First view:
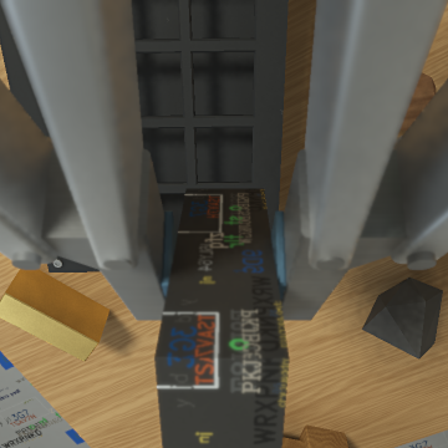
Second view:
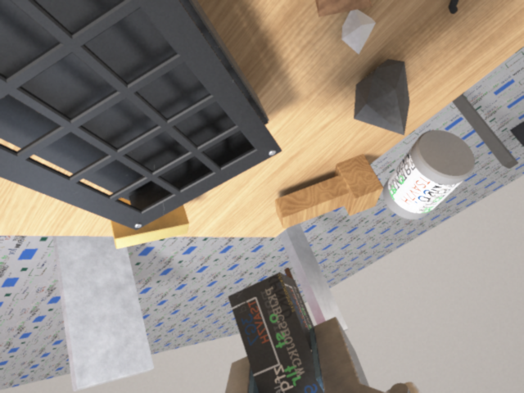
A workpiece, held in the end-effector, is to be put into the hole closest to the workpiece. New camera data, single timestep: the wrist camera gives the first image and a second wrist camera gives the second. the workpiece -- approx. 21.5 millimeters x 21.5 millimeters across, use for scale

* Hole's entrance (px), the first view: (224, 156)
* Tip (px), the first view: (225, 224)
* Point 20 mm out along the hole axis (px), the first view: (224, 172)
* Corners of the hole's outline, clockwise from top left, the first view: (195, 128), (252, 127), (252, 183), (197, 183)
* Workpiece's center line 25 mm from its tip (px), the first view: (224, 266)
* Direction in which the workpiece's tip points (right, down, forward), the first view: [0.01, -0.54, 0.84]
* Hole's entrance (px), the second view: (206, 126)
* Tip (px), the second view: (263, 287)
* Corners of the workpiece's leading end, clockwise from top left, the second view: (227, 296), (279, 272), (294, 280), (248, 301)
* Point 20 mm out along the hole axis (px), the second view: (218, 157)
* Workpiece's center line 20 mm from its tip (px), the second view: (282, 339)
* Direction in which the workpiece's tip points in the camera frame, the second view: [-0.34, -0.83, 0.43]
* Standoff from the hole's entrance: 89 mm
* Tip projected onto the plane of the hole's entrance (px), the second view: (198, 118)
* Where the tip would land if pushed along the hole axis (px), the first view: (224, 136)

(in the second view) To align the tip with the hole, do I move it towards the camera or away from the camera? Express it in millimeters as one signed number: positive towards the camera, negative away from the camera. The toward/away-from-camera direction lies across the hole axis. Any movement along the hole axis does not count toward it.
-8

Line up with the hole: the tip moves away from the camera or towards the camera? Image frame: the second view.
Away

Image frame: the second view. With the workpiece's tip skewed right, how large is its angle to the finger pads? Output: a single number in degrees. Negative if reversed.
+0.5
